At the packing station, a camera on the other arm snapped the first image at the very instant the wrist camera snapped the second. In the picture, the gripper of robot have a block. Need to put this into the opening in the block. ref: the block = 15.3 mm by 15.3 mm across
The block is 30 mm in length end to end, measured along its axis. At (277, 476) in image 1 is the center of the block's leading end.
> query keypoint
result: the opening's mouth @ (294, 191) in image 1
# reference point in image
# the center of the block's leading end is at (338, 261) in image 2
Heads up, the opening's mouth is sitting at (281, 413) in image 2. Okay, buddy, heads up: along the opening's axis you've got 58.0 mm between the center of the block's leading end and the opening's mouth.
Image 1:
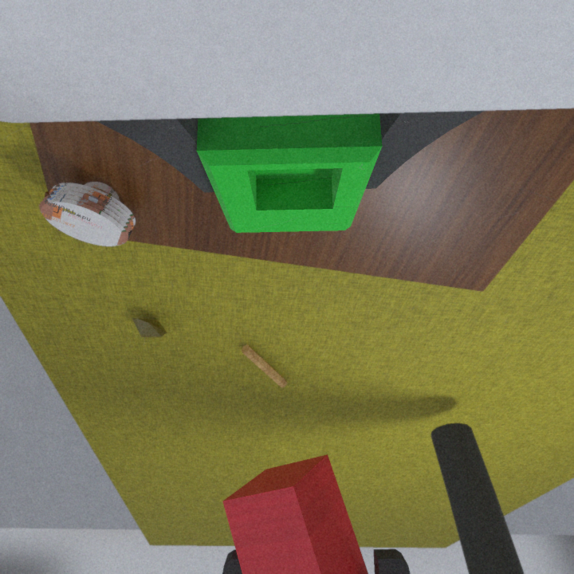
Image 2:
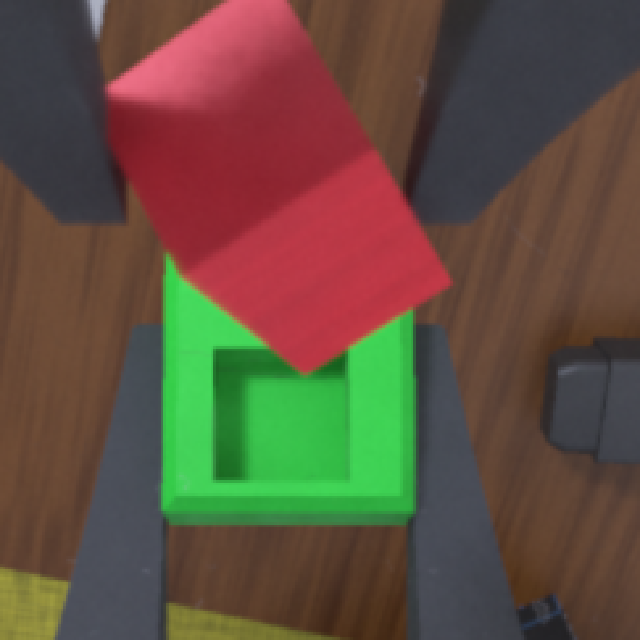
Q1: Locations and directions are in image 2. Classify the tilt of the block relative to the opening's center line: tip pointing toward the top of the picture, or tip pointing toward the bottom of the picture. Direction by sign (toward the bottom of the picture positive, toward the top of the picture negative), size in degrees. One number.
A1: -0.4

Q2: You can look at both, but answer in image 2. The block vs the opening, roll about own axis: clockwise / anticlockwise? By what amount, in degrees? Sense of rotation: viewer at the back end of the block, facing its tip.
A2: Anticlockwise, 28.2°

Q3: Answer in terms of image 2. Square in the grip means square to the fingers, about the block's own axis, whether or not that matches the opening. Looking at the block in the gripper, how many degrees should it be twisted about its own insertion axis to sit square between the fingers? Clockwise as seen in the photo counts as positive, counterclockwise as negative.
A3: 28.3°

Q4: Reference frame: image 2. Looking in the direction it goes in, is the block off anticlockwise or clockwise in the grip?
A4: anticlockwise

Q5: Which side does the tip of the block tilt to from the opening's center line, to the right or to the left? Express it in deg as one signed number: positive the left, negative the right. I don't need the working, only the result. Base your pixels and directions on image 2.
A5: -18.2

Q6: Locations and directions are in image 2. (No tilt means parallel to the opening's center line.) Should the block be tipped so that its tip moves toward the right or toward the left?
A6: Its tip should move toward the left.

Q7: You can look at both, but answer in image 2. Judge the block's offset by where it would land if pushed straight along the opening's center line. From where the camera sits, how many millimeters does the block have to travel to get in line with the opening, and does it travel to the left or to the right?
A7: 4 mm, to the left

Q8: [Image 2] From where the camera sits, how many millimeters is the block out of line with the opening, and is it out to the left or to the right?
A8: 4 mm, to the right

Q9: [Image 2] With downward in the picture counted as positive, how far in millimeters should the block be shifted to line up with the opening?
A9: +2 mm

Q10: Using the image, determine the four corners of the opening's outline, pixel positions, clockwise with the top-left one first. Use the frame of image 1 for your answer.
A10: (247, 170), (342, 168), (332, 208), (256, 210)

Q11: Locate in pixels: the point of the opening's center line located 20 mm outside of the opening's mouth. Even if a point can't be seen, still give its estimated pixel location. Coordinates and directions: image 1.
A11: (296, 279)

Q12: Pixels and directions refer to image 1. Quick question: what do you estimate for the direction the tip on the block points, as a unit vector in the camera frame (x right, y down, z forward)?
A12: [-0.32, -0.92, 0.23]

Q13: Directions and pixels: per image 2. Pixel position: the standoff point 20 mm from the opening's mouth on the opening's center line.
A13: (283, 379)

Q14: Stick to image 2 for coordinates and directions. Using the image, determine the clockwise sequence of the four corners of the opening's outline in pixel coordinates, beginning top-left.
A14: (213, 347), (349, 347), (349, 481), (212, 481)

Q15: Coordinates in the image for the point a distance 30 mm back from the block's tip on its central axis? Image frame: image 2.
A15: (225, 124)

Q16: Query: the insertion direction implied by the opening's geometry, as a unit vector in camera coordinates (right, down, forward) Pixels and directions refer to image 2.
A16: [0.02, 0.10, 0.99]

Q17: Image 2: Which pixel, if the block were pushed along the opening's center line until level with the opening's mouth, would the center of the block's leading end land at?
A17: (312, 401)

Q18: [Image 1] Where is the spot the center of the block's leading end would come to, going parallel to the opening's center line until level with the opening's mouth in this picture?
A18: (275, 195)
